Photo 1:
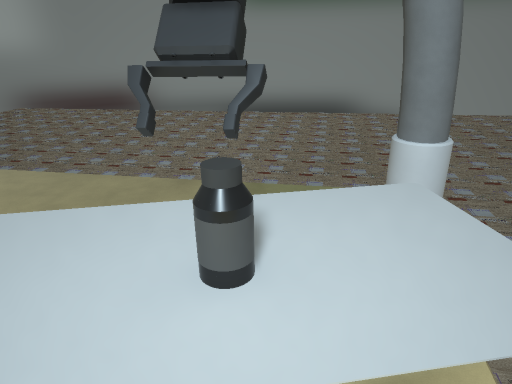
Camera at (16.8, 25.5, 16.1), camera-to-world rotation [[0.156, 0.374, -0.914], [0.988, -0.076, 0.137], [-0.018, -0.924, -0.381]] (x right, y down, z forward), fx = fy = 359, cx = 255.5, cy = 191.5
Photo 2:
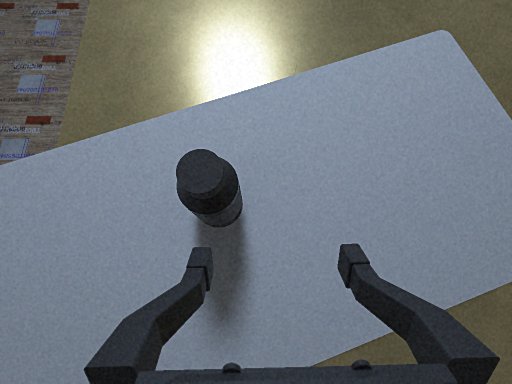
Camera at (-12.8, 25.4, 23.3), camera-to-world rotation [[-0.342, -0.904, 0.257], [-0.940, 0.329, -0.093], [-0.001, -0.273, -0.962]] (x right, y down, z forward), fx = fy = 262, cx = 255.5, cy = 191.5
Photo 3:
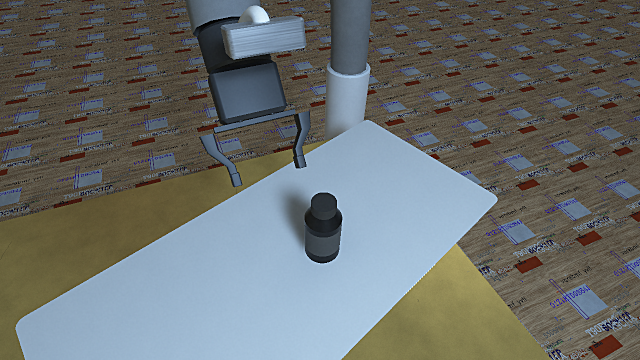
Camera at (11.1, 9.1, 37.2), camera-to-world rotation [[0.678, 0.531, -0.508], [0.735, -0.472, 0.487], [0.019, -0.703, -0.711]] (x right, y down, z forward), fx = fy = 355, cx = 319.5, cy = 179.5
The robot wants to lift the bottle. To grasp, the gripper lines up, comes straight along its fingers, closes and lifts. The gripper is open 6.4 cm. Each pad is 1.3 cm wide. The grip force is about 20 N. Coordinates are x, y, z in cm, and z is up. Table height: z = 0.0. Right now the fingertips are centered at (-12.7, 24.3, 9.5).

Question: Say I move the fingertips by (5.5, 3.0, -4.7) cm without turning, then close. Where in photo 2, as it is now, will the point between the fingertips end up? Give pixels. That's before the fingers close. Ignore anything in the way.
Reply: (205, 201)

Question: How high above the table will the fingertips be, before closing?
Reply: 4.8 cm

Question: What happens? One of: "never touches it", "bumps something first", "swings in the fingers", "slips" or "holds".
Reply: holds

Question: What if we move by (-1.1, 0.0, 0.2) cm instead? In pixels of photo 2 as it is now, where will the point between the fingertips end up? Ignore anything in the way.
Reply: (283, 279)

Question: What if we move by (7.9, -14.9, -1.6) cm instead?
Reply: (433, 73)
